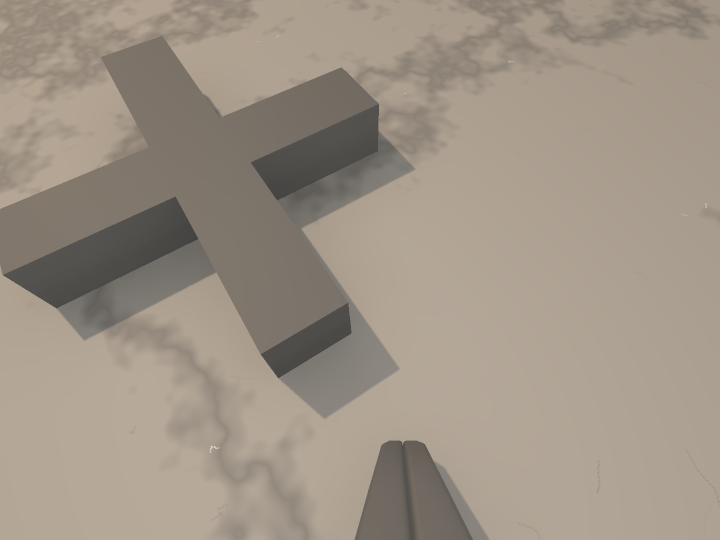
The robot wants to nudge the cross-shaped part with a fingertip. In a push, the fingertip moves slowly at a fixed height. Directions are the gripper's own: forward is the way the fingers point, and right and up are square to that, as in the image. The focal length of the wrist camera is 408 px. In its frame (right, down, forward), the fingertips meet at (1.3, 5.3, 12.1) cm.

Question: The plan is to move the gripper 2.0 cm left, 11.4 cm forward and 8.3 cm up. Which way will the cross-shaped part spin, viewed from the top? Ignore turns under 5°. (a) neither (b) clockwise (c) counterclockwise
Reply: c
